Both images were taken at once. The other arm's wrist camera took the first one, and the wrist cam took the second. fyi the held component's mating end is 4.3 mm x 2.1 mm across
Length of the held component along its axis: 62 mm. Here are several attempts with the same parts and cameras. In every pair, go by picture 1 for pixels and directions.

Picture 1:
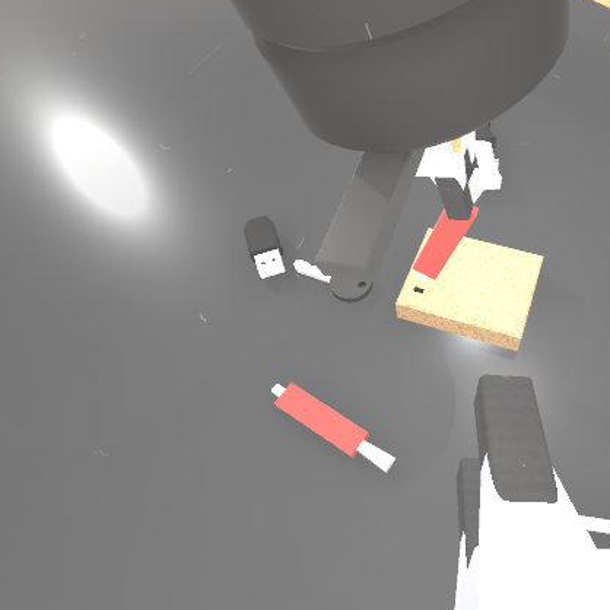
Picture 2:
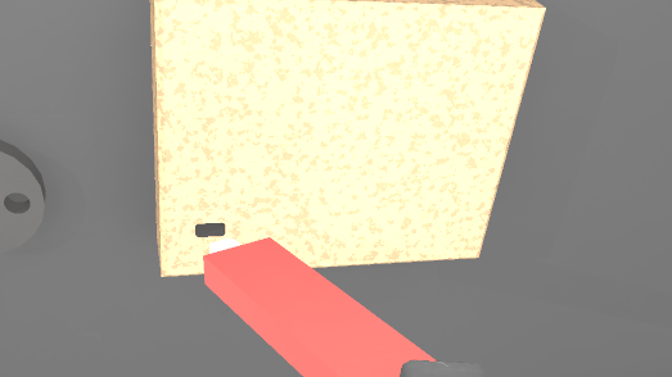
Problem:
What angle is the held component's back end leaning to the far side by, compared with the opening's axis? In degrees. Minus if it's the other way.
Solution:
0
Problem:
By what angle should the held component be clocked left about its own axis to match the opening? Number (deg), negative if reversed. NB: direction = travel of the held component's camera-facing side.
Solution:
2
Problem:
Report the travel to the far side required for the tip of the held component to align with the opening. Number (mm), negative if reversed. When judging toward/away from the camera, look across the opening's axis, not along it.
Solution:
-2
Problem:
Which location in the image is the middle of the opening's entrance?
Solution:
(418, 290)

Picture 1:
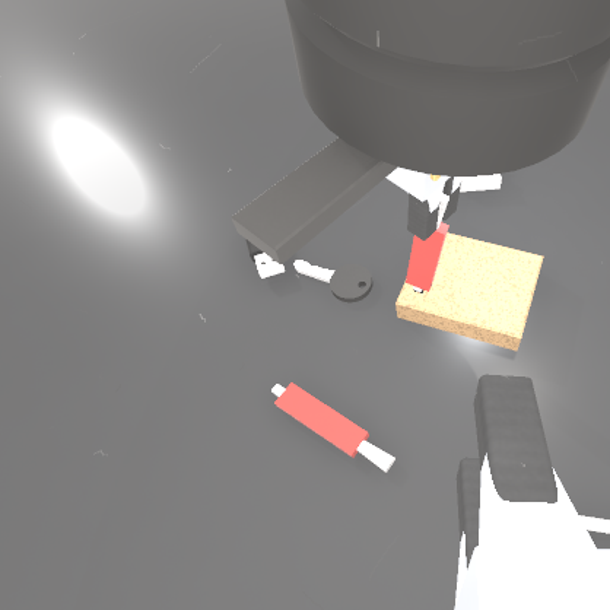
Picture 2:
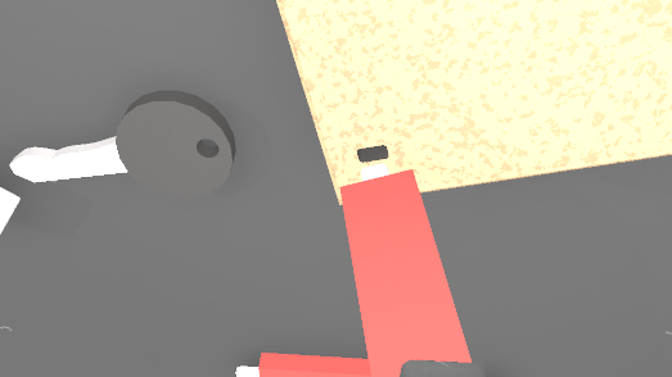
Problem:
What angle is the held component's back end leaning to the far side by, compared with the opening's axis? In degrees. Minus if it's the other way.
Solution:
-4
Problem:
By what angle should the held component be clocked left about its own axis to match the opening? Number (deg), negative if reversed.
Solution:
-1
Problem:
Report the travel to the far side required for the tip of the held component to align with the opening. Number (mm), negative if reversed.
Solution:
1
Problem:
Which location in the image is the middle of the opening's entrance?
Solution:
(418, 290)

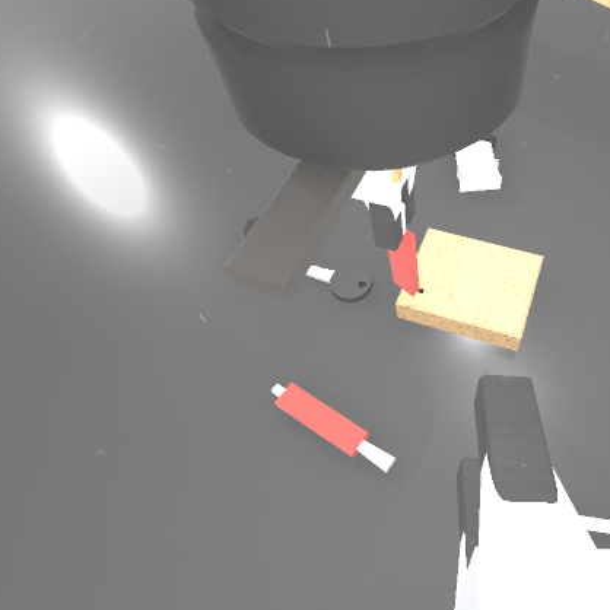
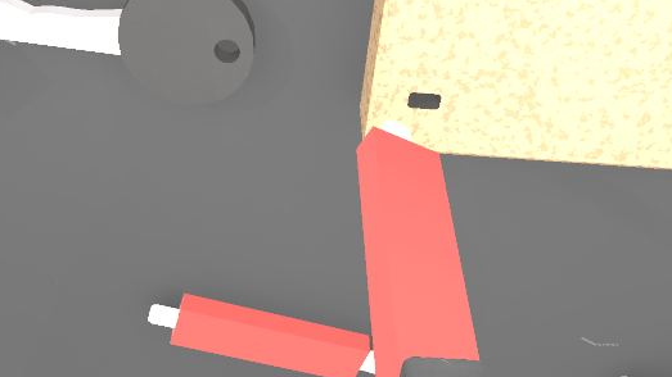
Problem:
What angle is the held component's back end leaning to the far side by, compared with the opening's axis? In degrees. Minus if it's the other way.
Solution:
-5
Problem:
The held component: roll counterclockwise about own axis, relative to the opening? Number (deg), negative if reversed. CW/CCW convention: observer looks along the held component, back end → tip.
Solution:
-23
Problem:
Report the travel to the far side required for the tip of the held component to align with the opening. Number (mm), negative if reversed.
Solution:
2
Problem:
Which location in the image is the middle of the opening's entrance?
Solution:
(418, 290)

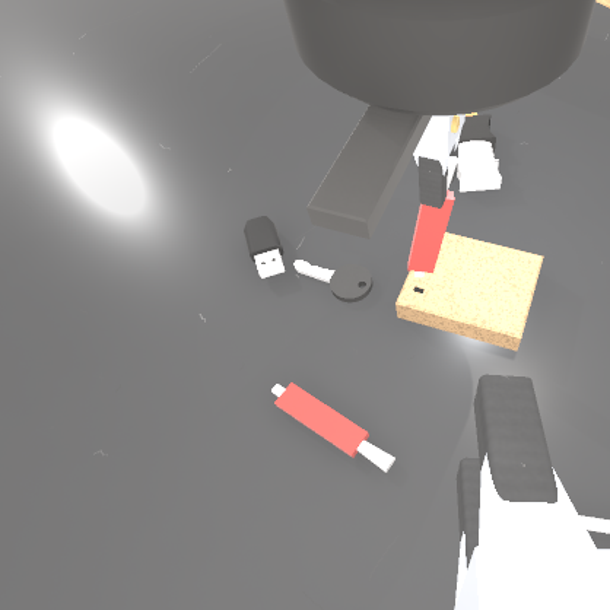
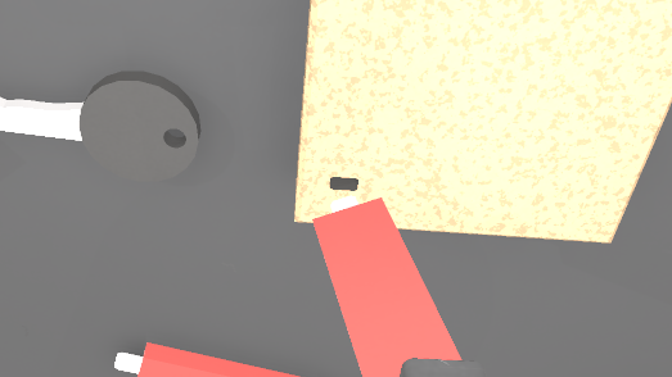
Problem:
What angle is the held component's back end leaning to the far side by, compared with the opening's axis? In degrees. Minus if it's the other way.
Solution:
4
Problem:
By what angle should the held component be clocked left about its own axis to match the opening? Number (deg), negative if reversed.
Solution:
19
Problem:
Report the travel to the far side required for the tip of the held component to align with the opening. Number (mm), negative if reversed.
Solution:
-2
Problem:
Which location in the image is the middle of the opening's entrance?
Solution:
(418, 290)

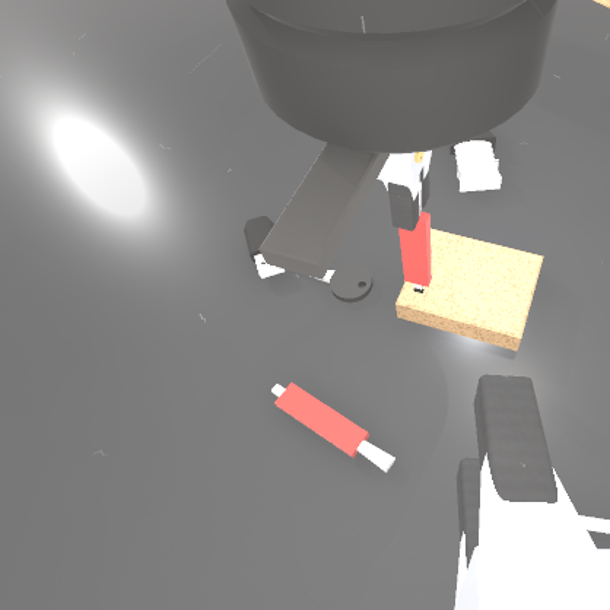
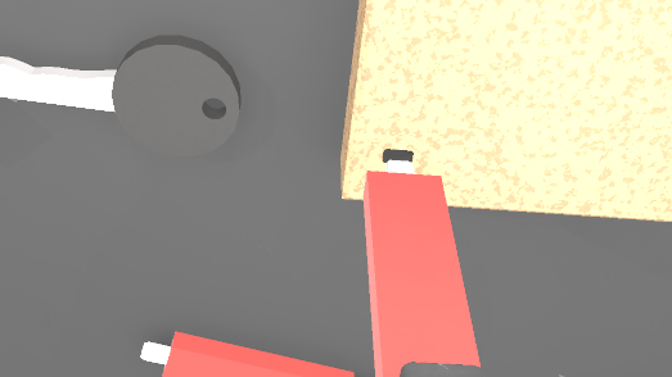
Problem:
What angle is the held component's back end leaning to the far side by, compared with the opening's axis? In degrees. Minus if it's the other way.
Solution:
0
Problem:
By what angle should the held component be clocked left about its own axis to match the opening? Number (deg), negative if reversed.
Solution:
0
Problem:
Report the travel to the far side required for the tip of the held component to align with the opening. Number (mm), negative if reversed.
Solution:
0
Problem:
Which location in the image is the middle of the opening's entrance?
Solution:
(418, 290)
